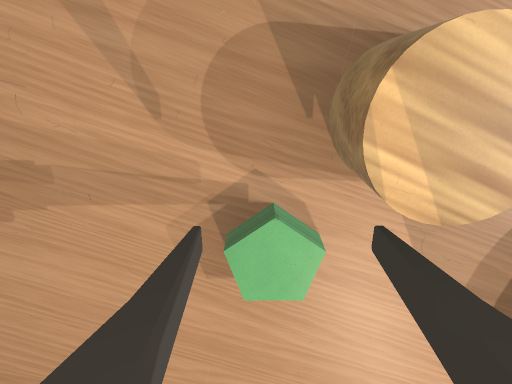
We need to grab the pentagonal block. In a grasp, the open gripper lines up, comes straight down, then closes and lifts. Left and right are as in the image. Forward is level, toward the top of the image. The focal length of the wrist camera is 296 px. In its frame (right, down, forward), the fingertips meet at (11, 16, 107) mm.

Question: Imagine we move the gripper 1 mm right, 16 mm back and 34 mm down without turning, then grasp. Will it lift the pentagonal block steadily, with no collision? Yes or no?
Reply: Yes

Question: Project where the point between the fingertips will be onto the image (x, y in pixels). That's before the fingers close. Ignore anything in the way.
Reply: (281, 230)

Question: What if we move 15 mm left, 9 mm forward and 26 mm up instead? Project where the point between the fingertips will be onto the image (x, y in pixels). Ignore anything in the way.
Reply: (240, 254)

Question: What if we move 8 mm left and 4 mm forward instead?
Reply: (265, 226)

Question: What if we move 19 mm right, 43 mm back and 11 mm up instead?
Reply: (335, 351)

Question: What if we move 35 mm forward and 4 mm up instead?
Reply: (292, 143)

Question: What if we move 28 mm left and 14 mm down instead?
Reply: (215, 219)

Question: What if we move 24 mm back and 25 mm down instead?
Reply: (280, 255)
